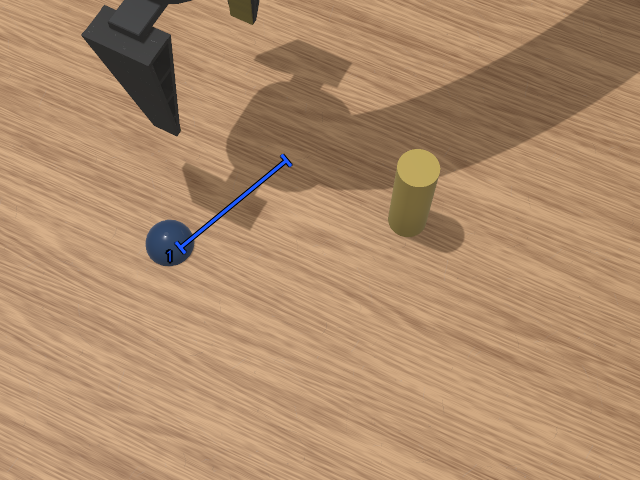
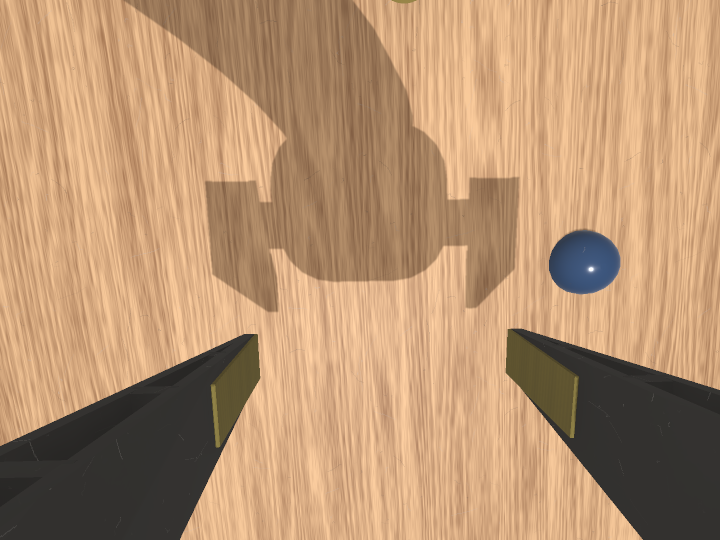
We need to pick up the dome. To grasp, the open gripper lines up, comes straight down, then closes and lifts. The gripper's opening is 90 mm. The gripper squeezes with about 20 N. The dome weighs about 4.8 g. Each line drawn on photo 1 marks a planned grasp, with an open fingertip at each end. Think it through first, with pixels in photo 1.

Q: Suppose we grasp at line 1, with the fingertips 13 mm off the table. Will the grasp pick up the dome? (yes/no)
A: Open fingertips: (180, 247) and (286, 160)
Way in: a finger hits the dome at (170, 238).
Answer: no
